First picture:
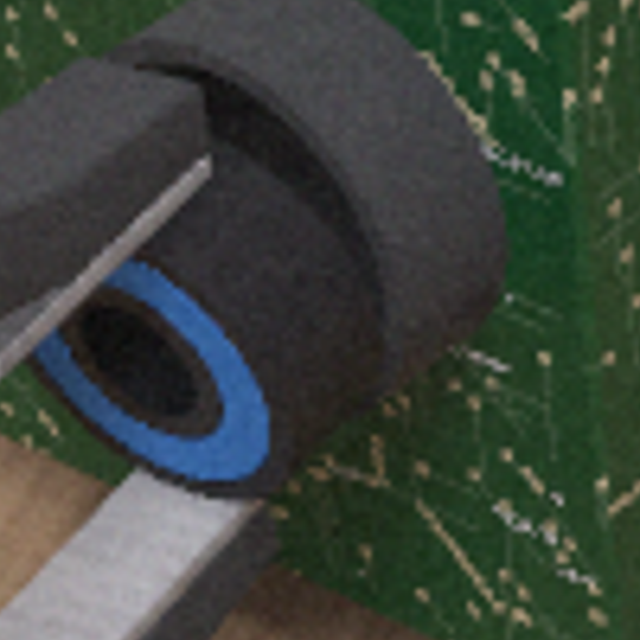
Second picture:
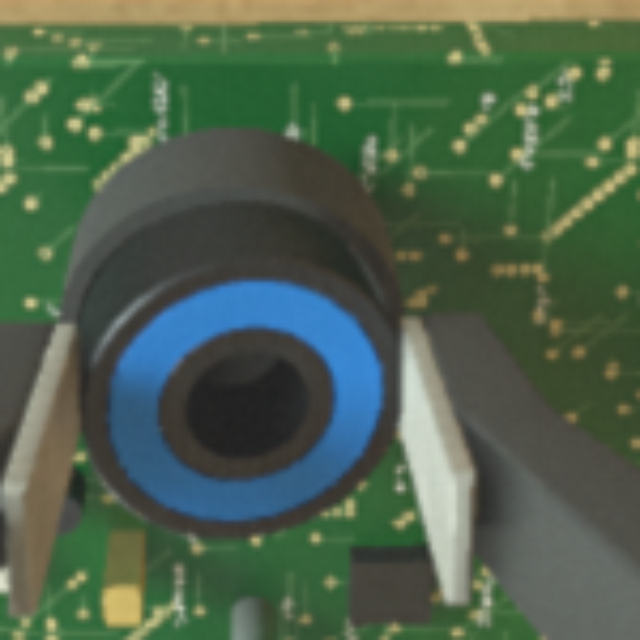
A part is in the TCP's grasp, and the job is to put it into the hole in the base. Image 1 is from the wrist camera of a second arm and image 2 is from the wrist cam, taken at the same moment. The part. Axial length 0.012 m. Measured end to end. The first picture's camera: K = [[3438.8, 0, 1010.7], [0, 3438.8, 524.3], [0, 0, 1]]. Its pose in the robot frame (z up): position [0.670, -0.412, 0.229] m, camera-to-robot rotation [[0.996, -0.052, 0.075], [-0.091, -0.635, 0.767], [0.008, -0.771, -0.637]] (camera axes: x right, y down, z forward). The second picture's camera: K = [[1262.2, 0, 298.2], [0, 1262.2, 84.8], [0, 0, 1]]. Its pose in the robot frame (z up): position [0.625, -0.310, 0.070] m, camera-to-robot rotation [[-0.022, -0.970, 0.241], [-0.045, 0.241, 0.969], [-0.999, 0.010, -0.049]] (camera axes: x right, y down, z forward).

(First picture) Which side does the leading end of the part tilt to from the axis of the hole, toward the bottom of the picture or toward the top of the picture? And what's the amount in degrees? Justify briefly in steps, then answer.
Leading end at x=230, y=268
10 mm back along its center line: x=152, y=347
If it were straight, that would be at x=141, y=331
The difference has a component of 19.5 px toward the bottom of the picture
At about 13.17 px/mm, that's 19.5 / 13.17 = 1.5 mm
Its back end leans asin(1.5 / 10) = 9° that way, so its leading end points toward the top of the picture
=> up, 9°
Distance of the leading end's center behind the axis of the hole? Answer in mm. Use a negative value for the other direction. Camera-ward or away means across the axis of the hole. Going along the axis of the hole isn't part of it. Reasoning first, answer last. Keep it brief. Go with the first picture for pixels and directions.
The first picture: leading end at x=230, y=268, hole at x=235, y=237
The second picture: leading end at x=230, y=337, hole at x=233, y=339
Let g be the gap along the axis, d the offset away from the first picture's camera, and s the offset downward in the first picture
s ≈ 1.8 mm
In the first picture it looks 1.8 mm out along the axis: 0.83 g + 0.56 d = 1.8
In the second picture it looks -0.3 mm across the axis (right is positive): 0.68 d + 0.73 s = -0.3
Solving: g = 3.8 mm, d = -2.4 mm
=> -2.4
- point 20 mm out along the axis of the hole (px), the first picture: x=55, y=362
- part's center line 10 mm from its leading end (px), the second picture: x=245, y=395
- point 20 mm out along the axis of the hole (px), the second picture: x=233, y=477
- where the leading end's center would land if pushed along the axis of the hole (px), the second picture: x=230, y=315
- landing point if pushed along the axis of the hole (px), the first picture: x=262, y=246
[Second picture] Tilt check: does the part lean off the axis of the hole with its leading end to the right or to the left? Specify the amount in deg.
left, 8°
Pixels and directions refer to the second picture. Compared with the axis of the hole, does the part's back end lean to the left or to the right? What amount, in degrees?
right, 8°
